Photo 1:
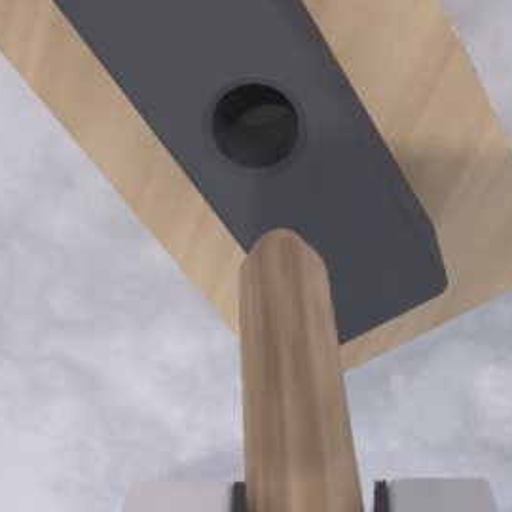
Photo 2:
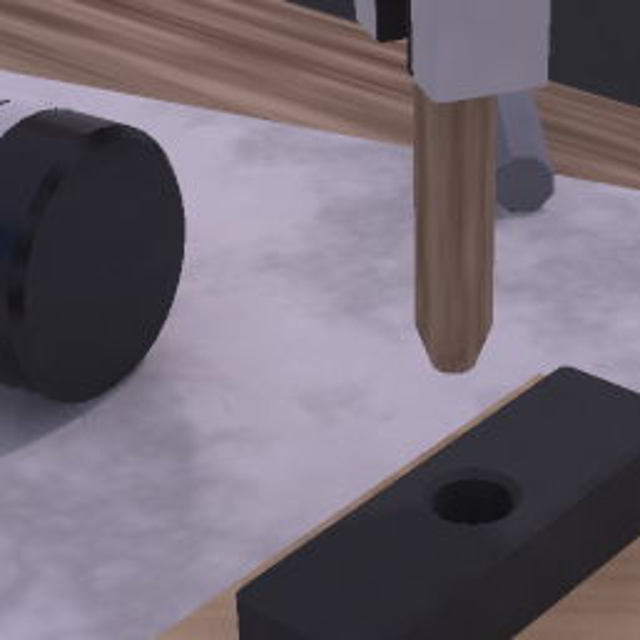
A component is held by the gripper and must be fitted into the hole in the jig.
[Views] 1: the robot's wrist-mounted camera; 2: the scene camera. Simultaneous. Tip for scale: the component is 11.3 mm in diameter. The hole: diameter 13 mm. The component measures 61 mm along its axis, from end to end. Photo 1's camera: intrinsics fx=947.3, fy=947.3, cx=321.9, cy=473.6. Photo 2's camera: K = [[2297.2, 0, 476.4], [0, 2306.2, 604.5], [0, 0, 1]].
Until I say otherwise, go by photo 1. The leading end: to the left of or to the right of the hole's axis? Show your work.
Leading end at x=279, y=251, hole at x=255, y=131
Gap along the axis ≈ 26.5 mm
Pushed straight in, it lands at x=277, y=157
Its miss has a component of 21.8 px to the right
Scale that way ≈ 6.72 px/mm
Offset = 21.8 / 6.72 = 3.2 mm
Answer: Right
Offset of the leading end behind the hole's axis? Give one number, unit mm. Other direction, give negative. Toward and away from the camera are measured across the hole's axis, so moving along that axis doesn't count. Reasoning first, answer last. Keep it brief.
Photo 1: leading end at x=279, y=251, hole at x=255, y=131
Photo 2: leading end at x=453, y=362, hole at x=472, y=495
Let g be the gap along the axis, d the offset away from photo 1's camera, and s the offset to the right in photo 1
s ≈ 3.2 mm
In photo 1 it looks 14.6 mm out along the axis: 0.42 g + 0.91 d - 0.02 s = 14.6
In photo 2 it looks 19.5 mm out along the axis: 0.83 g - 0.19 d - 0.53 s = 19.5
Solving: g = 26.4 mm, d = 3.9 mm
Answer: 3.9
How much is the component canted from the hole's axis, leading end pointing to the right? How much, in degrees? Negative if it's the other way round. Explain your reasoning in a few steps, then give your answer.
Leading end at x=279, y=251
30 mm back along its center line: x=294, y=398
If it were straight, that would be at x=284, y=398
The difference has a component of 10.0 px to the right
At about 9.24 px/mm, that's 10.0 / 9.24 = 1.1 mm
Its tail end leans asin(1.1 / 30) = 2° that way, so its leading end points to the left
Answer: -2
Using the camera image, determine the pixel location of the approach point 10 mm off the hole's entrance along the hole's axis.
x=255, y=162
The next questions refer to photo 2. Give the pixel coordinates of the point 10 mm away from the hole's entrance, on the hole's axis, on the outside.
x=472, y=441
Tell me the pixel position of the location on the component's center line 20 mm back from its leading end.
x=454, y=241
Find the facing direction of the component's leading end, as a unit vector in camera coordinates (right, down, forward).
[-0.01, 0.78, 0.63]
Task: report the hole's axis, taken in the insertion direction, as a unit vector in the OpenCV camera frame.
[0.00, 0.80, 0.60]
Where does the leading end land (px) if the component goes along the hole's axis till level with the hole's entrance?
x=454, y=511
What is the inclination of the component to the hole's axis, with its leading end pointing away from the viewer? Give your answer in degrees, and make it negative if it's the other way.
2
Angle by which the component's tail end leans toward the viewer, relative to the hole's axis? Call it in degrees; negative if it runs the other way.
2
